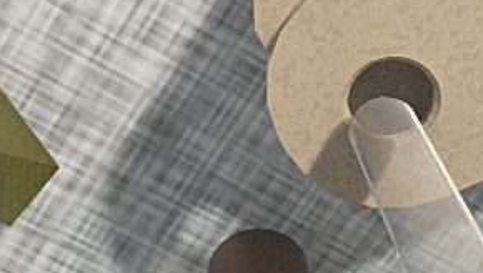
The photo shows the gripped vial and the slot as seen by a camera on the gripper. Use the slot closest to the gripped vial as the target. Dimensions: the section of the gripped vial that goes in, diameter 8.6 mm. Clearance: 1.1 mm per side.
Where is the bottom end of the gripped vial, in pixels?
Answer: (381, 126)
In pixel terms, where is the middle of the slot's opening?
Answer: (391, 102)
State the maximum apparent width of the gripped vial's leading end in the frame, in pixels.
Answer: 63 px
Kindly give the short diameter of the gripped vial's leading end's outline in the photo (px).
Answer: 55 px
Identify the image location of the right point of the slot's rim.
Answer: (434, 91)
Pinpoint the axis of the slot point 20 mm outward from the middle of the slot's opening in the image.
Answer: (413, 179)
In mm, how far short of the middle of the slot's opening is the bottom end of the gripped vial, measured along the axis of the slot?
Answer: 2.4 mm
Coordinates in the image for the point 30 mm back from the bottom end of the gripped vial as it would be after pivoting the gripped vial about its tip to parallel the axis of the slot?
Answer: (415, 257)
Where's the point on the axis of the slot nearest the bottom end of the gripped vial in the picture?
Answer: (394, 111)
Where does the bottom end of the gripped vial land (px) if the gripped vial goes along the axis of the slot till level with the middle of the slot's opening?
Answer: (379, 117)
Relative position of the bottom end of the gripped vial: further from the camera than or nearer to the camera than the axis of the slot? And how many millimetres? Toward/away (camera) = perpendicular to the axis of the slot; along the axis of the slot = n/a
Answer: Further, 1.5 mm
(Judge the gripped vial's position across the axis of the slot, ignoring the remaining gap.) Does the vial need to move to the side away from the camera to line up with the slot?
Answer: No
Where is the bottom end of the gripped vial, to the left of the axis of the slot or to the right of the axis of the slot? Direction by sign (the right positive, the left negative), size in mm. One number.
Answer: -1.9
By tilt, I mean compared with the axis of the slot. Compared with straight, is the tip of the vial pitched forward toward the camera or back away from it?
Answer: The tip is pitched forward toward the camera.
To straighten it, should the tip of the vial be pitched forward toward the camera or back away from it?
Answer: The tip should be pitched back away from the camera.
